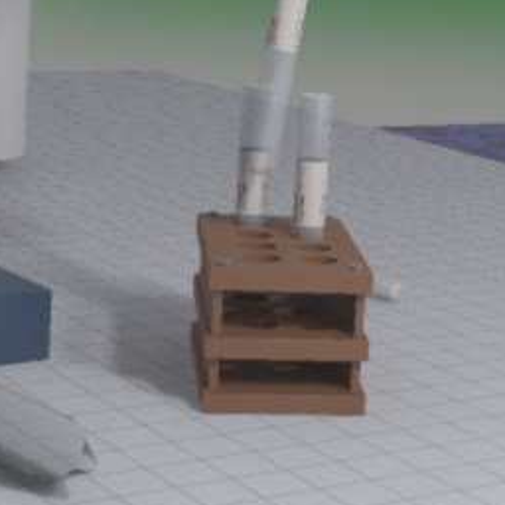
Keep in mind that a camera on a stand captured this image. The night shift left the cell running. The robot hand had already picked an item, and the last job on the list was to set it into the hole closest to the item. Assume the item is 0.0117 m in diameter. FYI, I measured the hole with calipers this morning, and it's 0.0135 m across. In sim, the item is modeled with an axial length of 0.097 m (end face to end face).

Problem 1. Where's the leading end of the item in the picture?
(257, 174)

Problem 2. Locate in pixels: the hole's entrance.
(254, 234)

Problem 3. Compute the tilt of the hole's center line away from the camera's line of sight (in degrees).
78.4°

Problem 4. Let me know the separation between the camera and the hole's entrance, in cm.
68.4 cm

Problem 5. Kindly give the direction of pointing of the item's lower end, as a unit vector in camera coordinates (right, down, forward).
[-0.20, 0.96, 0.18]

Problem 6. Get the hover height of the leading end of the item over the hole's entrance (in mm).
22.7 mm

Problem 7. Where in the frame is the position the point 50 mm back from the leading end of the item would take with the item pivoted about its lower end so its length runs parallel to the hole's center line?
(265, 40)

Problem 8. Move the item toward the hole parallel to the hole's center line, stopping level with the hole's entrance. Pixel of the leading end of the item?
(254, 234)

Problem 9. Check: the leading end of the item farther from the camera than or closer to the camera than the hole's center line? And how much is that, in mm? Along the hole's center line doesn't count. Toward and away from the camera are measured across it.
Hard to tell from this view: somewhere between 4.0 mm closer and 12.0 mm farther. I'd look again from closer, or from another side.

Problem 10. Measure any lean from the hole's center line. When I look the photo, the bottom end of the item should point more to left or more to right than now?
right

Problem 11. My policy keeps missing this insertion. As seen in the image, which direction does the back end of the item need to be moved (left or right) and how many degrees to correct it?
Left, 7.1 degrees

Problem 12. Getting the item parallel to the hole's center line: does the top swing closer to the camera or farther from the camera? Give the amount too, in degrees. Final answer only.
farther, 3.7°
